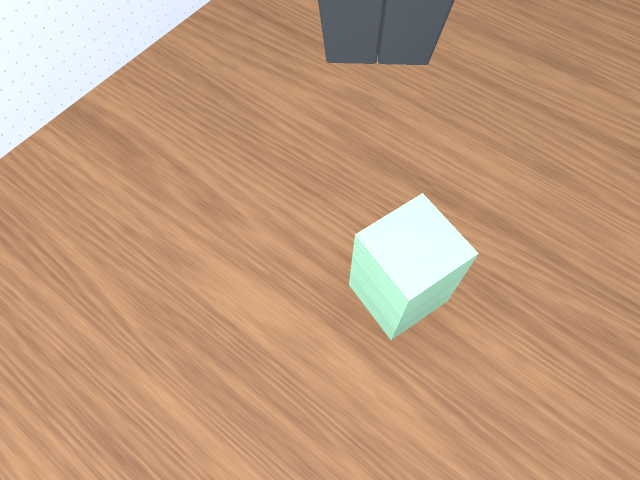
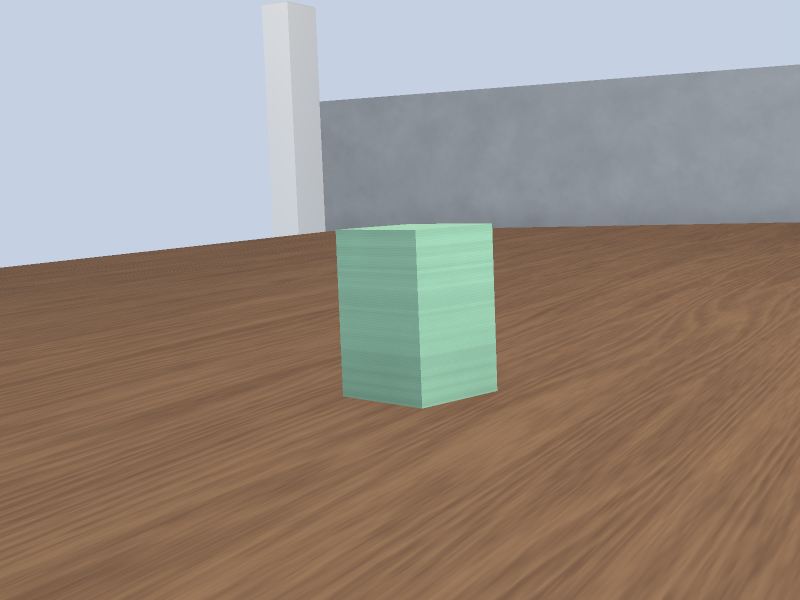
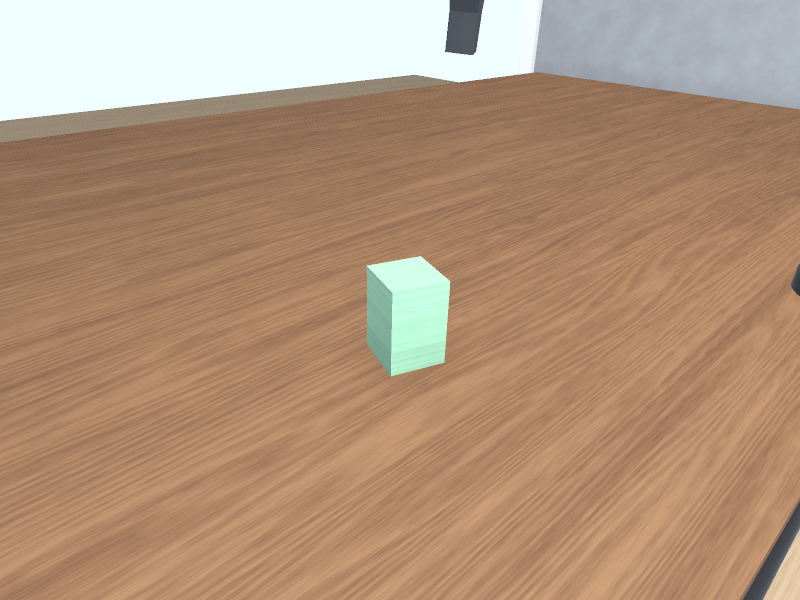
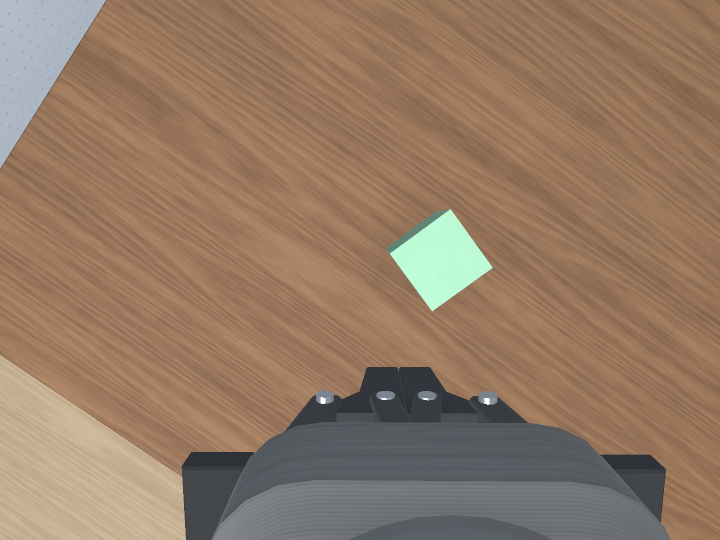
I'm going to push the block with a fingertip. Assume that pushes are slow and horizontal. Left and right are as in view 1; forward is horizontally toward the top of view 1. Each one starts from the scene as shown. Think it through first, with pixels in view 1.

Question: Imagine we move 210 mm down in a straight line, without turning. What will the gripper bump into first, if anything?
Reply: Path of the gripper's tip: [377, 37] to [341, 337]
Height above the table: 210 mm to 0 mm
After 171 mm, a finger hits the block at [397, 286].
Answer: The block

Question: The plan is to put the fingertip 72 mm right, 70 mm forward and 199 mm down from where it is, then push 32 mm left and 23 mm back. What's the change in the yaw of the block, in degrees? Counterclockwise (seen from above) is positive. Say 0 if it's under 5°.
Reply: Center of mass: [405, 271]
Path: [453, 224] to [405, 257]
Looking along the push, its line passes 13 mm right of the center of mass.
Pushing on the right turns it counterclockwise.
Answer: 49
